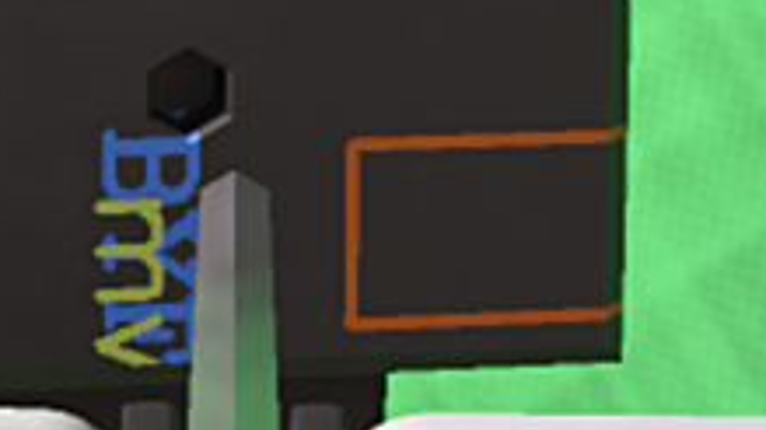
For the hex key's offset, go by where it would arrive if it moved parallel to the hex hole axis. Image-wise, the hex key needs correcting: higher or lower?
Higher
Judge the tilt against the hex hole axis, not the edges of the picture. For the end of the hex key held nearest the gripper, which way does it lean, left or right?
left
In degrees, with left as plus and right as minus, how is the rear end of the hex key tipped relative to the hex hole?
+10°
